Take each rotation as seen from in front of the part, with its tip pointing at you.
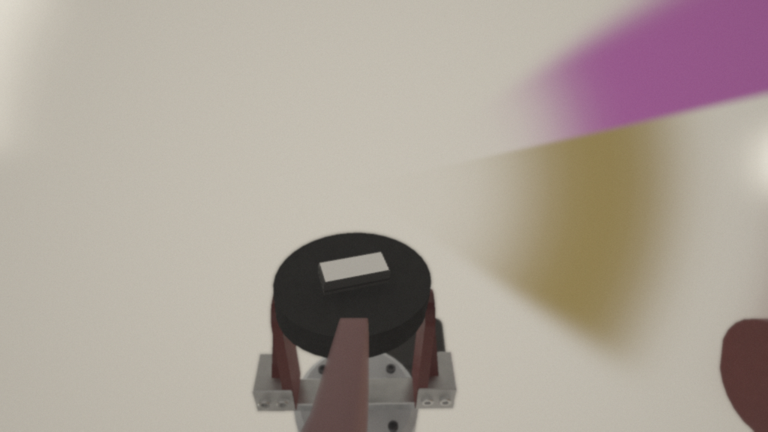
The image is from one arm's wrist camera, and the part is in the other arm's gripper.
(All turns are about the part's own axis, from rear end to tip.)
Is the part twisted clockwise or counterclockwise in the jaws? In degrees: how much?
counterclockwise, 16°
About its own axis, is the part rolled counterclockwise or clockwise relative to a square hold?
counterclockwise
